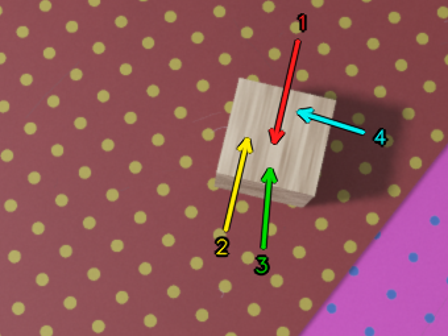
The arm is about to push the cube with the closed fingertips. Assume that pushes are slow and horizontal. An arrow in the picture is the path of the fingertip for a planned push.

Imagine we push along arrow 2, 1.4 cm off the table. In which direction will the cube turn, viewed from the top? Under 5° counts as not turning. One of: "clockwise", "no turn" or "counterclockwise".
clockwise
